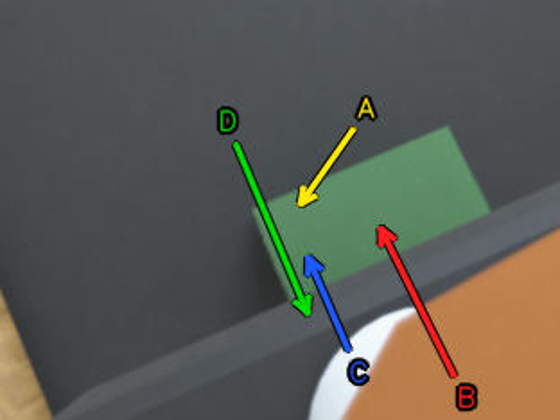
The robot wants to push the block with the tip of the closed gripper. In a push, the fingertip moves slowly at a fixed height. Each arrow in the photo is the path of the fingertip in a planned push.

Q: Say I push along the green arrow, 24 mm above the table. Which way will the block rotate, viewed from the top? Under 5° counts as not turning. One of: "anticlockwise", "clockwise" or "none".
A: anticlockwise
